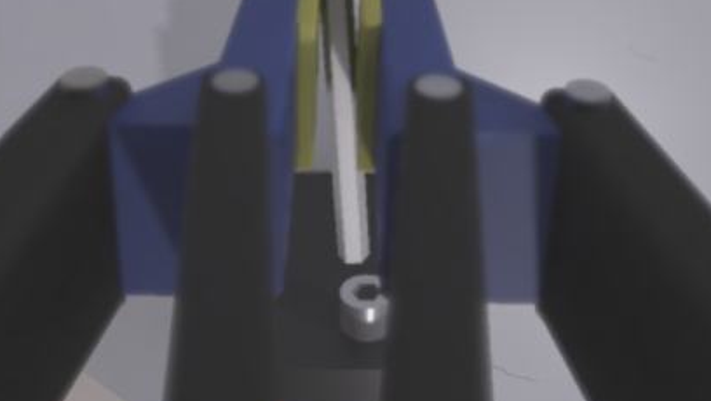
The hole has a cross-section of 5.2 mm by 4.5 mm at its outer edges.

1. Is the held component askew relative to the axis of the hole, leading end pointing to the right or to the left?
Right
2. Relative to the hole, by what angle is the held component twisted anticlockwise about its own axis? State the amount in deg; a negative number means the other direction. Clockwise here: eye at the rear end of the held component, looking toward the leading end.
0
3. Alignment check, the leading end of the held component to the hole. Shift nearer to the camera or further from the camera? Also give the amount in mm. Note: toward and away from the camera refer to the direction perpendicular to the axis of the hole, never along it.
Further, 4 mm
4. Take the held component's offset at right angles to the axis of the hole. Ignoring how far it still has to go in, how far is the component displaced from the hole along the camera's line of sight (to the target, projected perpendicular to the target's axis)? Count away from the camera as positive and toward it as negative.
-4 mm
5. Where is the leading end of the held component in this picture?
[353, 255]
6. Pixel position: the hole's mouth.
[366, 291]
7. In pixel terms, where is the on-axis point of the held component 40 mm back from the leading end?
[338, 29]
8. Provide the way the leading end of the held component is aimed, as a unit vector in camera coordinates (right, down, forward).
[0.05, 0.89, 0.46]
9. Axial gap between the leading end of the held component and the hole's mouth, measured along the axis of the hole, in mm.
11 mm
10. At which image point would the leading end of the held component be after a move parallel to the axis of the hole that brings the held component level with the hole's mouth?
[354, 308]
